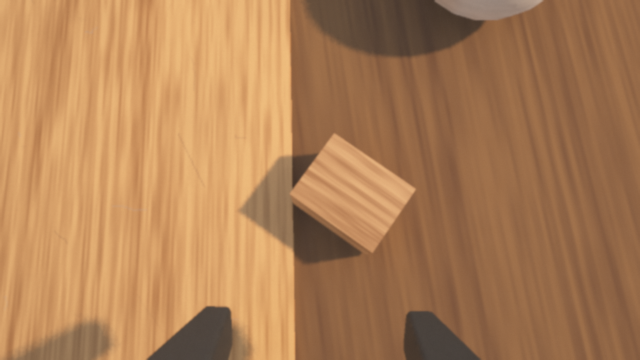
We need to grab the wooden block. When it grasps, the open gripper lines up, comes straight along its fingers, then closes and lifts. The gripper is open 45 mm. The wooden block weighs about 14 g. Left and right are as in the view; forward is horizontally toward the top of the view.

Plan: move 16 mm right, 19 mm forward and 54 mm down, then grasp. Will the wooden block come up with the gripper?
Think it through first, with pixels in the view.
Open fingertips: [301, 257] and [417, 259]
Their height above the table: 6 mm
Way in: clear.
The fingers overlap it by 7 mm from their tips.
They meet a corner or a slope.
That's too steep for friction to hold.
Answer: No

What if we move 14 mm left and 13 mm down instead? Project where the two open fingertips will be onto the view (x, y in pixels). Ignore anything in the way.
[191, 320] and [346, 323]
